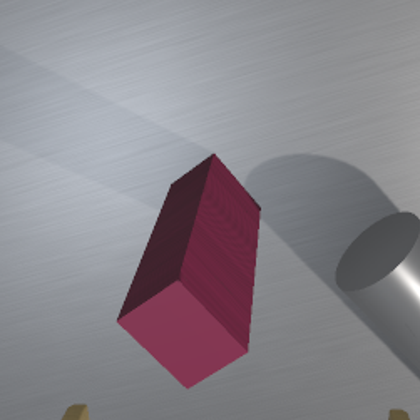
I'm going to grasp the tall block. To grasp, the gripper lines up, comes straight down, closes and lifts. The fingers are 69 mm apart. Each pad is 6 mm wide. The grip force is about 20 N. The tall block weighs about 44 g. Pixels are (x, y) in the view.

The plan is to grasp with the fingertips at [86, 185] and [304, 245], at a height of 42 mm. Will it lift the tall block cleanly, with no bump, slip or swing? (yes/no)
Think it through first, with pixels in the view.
Way in: clear.
The fingers overlap it by 43 mm from their tips.
They only catch its edge, so the first finger pushes it aside.
Answer: no
